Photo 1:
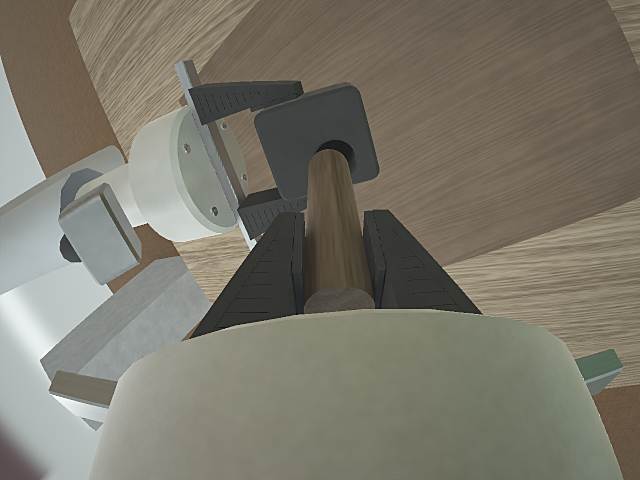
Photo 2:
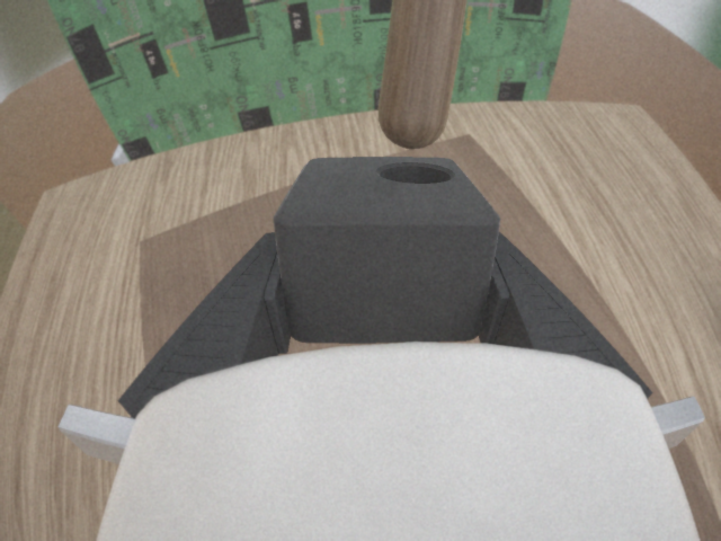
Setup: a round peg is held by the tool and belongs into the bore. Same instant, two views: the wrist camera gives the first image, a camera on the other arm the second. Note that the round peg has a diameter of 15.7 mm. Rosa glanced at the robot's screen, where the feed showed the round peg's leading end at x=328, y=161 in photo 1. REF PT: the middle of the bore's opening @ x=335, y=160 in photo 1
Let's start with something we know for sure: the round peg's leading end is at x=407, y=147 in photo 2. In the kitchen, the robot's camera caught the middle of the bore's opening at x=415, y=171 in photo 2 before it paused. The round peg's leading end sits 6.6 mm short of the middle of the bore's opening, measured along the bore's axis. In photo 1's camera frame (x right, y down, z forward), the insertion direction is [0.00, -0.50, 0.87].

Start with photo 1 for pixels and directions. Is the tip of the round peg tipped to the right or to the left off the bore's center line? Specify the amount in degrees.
1 degree left

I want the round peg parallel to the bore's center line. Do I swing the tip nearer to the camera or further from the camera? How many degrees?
7 degrees further

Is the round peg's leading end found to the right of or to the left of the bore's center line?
left

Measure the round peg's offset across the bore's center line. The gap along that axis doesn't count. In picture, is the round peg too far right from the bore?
No

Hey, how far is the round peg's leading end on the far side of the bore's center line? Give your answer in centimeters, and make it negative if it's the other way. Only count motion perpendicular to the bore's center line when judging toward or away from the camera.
-0.18

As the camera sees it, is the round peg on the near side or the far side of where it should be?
the near side
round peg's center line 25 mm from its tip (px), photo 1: x=330, y=190
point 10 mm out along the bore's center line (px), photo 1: x=336, y=167
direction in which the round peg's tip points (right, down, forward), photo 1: [-0.02, -0.61, 0.80]
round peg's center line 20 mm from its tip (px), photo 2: x=420, y=61
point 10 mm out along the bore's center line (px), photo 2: x=416, y=131
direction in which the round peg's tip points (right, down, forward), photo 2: [-0.12, 0.85, 0.51]
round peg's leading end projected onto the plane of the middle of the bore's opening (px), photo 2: x=406, y=174
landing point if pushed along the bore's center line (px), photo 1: x=327, y=156

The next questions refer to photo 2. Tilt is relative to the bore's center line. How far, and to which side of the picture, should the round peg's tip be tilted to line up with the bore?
7° to the right
